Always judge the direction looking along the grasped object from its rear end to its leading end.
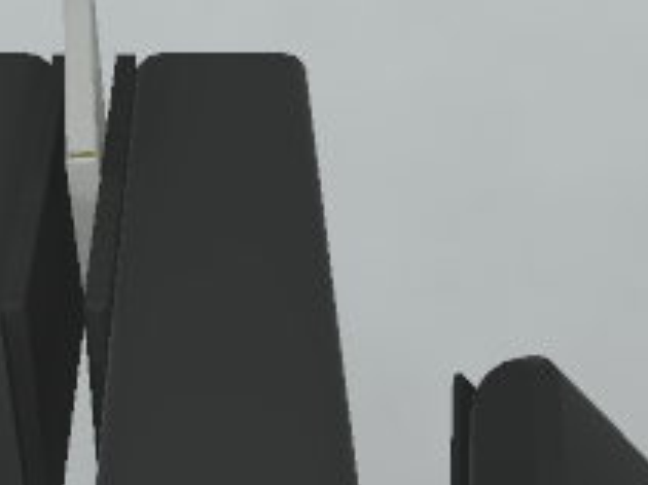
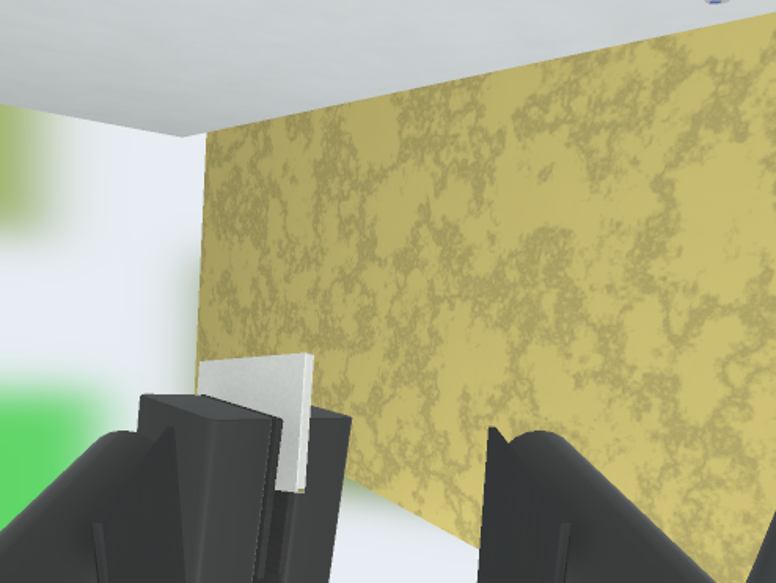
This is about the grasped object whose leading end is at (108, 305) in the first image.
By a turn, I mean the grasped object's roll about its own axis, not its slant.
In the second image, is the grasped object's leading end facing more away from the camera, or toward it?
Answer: toward
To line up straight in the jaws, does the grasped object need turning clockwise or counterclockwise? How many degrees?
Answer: clockwise, 5.5°
